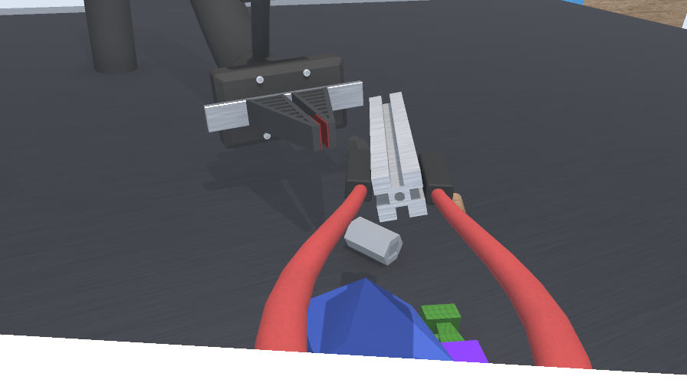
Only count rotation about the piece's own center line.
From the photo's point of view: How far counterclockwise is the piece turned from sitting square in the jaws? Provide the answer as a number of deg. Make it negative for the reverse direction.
14
